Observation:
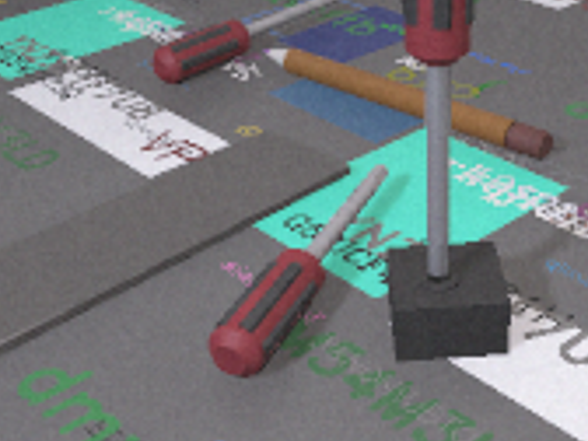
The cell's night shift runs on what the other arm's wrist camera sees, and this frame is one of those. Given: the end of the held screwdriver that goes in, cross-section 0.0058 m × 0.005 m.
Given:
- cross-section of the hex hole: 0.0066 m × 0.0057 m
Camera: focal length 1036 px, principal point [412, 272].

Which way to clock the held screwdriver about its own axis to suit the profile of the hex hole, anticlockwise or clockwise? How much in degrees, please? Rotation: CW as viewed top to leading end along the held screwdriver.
Unclear from this view: probably between 23 deg clockwise and 41 deg anticlockwise. A closer look or another angle would help.

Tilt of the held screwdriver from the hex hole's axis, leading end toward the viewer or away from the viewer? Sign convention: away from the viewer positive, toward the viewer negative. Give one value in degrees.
0

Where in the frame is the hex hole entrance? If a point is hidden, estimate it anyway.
[438, 276]

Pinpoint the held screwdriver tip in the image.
[438, 271]

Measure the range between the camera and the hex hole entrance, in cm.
27.0 cm

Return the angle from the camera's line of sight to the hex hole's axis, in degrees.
56

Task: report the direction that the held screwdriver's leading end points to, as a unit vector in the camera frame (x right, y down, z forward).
[0.02, 0.83, 0.56]

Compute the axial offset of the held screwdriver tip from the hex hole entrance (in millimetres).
1.6

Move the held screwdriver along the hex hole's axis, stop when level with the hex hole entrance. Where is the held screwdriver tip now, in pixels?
[439, 276]

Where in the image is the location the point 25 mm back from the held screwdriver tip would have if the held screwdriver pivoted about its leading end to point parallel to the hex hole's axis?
[438, 187]
